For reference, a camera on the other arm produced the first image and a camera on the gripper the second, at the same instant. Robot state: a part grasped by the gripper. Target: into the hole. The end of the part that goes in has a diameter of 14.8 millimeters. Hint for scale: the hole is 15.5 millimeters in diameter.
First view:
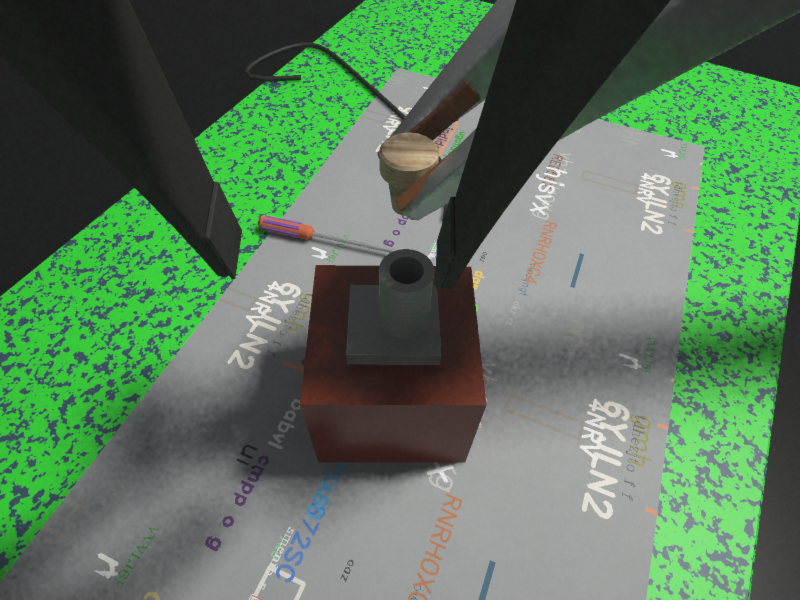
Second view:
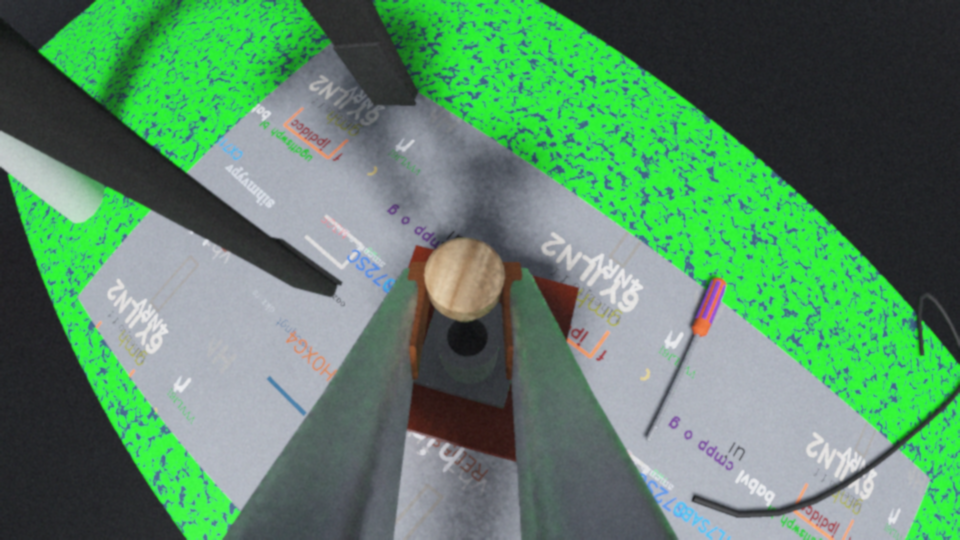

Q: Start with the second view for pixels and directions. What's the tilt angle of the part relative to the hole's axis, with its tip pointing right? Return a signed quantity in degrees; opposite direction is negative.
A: -2
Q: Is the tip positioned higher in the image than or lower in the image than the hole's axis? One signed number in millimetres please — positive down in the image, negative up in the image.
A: -1
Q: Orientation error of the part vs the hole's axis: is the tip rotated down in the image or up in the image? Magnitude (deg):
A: 0°
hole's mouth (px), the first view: (406, 270)
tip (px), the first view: (407, 205)
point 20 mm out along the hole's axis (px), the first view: (408, 239)
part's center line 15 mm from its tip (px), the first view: (408, 174)
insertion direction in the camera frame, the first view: [-0.02, 0.58, 0.81]
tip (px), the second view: (464, 302)
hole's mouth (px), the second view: (467, 336)
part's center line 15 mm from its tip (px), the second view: (464, 286)
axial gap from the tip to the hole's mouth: 40 mm
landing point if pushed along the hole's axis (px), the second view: (467, 334)
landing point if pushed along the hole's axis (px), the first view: (404, 270)
